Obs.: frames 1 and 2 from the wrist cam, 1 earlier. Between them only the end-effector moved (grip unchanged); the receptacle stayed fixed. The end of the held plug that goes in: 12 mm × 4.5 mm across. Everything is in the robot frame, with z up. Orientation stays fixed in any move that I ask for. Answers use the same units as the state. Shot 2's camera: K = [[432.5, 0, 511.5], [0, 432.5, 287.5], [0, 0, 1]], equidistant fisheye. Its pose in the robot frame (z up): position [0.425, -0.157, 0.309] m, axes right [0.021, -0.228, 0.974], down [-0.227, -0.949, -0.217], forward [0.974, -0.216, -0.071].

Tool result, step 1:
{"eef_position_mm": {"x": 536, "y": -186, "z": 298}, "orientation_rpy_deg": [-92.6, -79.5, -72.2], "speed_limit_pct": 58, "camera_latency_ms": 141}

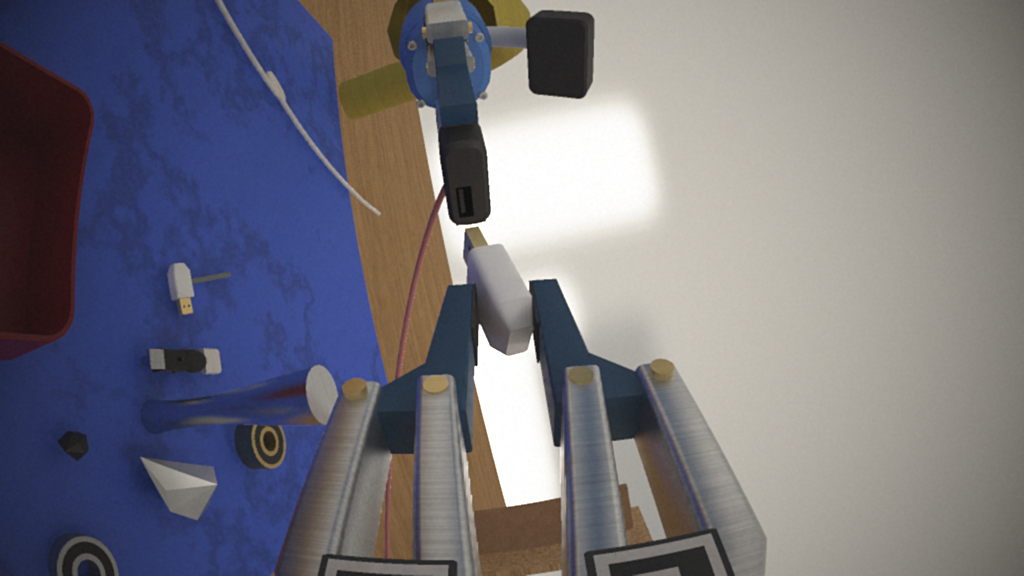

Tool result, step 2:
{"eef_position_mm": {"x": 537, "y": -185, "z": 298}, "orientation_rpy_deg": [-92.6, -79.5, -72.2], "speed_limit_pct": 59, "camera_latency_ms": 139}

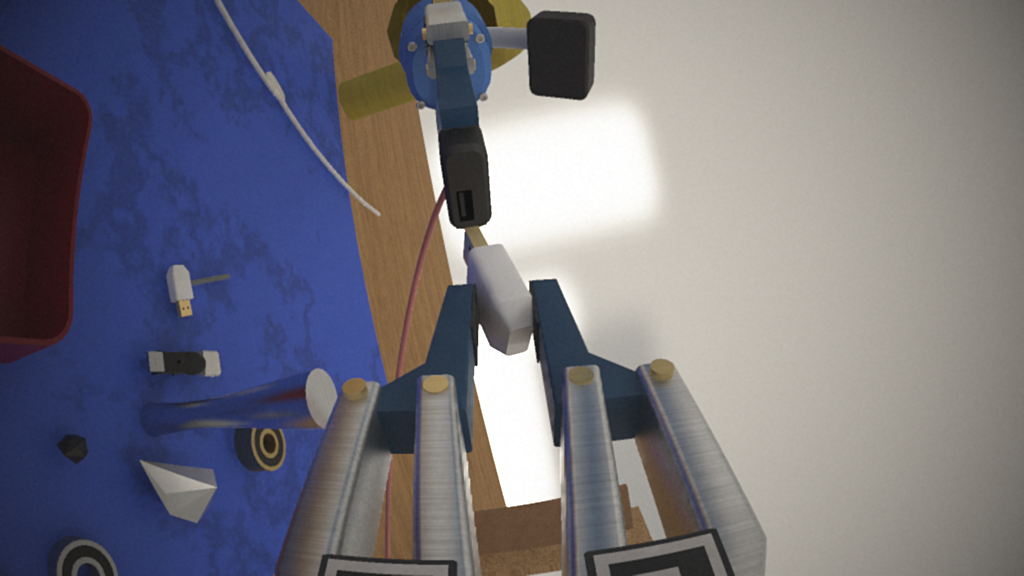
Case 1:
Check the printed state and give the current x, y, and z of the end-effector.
{"x": 537, "y": -185, "z": 298}

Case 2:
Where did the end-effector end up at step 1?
{"x": 536, "y": -186, "z": 298}
